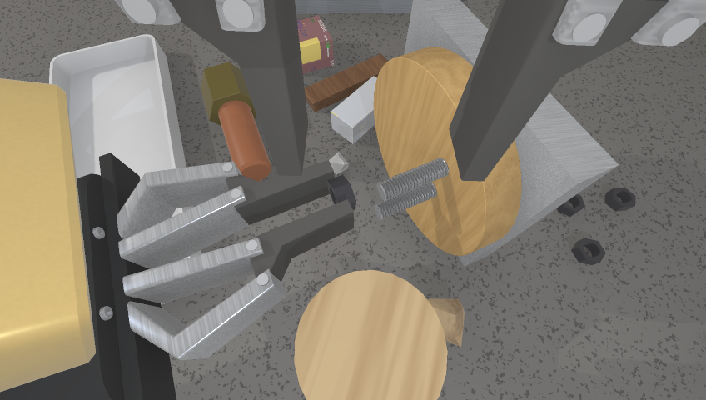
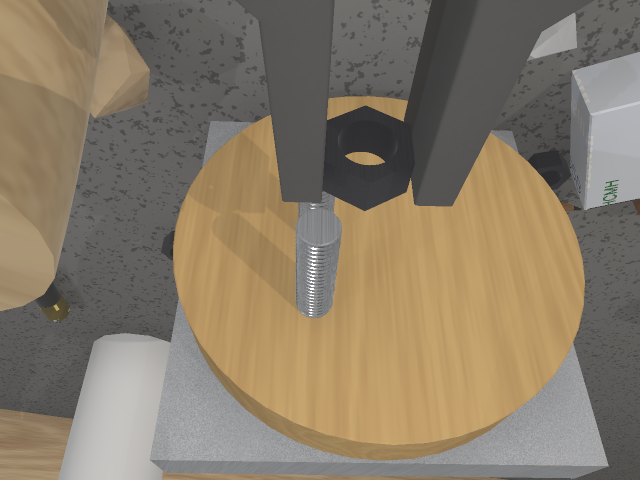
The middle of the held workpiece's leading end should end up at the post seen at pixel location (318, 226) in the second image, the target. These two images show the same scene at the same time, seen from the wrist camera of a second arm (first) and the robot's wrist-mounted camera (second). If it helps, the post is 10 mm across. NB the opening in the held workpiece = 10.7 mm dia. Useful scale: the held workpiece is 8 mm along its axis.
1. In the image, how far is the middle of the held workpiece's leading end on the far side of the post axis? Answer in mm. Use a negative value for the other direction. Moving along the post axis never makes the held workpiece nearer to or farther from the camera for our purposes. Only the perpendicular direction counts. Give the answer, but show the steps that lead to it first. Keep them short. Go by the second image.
The second image: leading end at (362, 172), post at (318, 226)
The first image: leading end at (349, 191), post at (380, 192)
Let g be the gap along the axis, d the offset away from the second image's camera, and s the offset to the right in the second image
s ≈ 7.5 mm
In the second image it looks 10.7 mm out along the axis: 0.58 g + 0.81 d - 0.05 s = 10.7
In the first image it looks 14.3 mm out along the axis: 0.96 g + 0.25 d + 0.08 s = 14.3
Solving: g = 13.2 mm, d = 4.2 mm
Answer: +4.2
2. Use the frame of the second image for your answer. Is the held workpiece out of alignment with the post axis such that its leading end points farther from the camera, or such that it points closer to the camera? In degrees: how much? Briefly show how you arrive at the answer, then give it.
If it were straight, the held workpiece would be seen about 42° from end-on
It's seen about 40° from end-on
Its rear end leans 42 - 40 = 2° closer to the camera, so its leading end points farther from the camera
Answer: 2° farther
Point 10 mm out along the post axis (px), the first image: (362, 199)
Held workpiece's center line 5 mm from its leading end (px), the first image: (340, 195)
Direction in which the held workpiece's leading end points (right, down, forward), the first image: [0.91, -0.36, 0.20]
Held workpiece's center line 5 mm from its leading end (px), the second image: (365, 155)
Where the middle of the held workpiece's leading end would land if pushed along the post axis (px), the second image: (356, 213)
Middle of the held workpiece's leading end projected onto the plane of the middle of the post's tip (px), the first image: (373, 182)
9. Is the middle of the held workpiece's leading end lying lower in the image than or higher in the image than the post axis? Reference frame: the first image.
Higher
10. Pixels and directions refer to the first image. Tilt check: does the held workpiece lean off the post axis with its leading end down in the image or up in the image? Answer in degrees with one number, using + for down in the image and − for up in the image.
+1
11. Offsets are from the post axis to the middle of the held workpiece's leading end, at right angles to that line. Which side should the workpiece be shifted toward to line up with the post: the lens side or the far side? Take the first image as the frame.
the lens side
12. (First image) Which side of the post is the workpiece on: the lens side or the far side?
the far side
